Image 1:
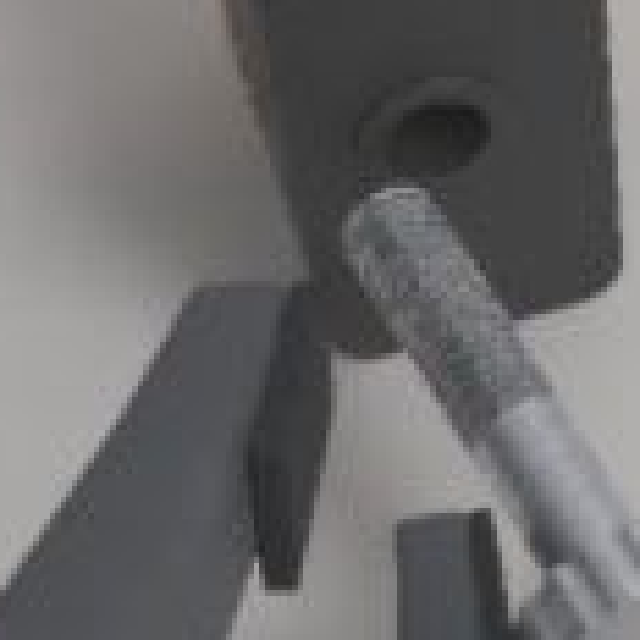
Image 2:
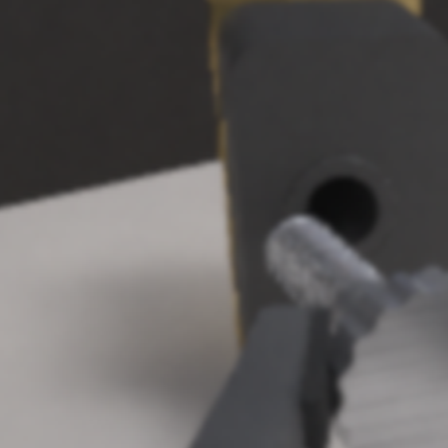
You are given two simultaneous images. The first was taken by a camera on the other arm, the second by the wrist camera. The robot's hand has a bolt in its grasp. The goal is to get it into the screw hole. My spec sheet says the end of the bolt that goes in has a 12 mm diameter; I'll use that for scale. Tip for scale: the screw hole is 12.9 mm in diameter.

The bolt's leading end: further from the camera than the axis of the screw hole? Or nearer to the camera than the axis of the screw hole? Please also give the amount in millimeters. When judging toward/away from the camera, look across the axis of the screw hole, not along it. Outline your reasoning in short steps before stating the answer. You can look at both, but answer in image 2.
Image 2: tip at [298, 251], screw hole at [342, 211]
Image 1: tip at [385, 221], screw hole at [437, 140]
Let g be the gap along the axis, d the offset away from image 2's camera, and s the offset to the right in image 2
s ≈ -9.3 mm
In image 2 it looks 2.9 mm out along the axis: 0.3 g + 0.95 d + 0.06 s = 2.9
In image 1 it looks 6.9 mm out along the axis: 0.76 g + 0.64 d - 0.12 s = 6.9
Solving: g = 6.2 mm, d = 1.7 mm
Answer: Further, 1.7 mm
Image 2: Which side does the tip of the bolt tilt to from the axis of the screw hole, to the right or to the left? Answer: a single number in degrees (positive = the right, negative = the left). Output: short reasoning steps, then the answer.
Tip at [298, 251]
50 mm back along its center line: [401, 349]
If it were straight, that would be at [336, 360]
The difference has a component of 64.0 px to the right
At about 7.34 px/mm, that's 64.0 / 7.34 = 8.7 mm
Its back end leans asin(8.7 / 50) = 10° that way, so its tip points to the left
Answer: -10
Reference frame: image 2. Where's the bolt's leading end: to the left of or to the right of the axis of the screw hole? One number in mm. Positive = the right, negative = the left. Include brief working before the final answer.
Tip at [298, 251], screw hole at [342, 211]
Gap along the axis ≈ 6.1 mm
Pushed straight in, it lands at [295, 241]
Its miss has a component of 55.0 px to the left
Scale that way ≈ 5.88 px/mm
Offset = 55.0 / 5.88 = 9.4 mm
Answer: -9.4
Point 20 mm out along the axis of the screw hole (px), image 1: [484, 268]
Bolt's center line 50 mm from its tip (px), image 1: [584, 538]
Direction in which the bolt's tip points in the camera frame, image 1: [-0.49, -0.70, 0.52]
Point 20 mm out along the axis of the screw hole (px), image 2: [358, 245]
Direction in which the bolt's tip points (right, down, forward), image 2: [-0.39, -0.34, 0.86]
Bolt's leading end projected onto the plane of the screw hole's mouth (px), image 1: [372, 183]
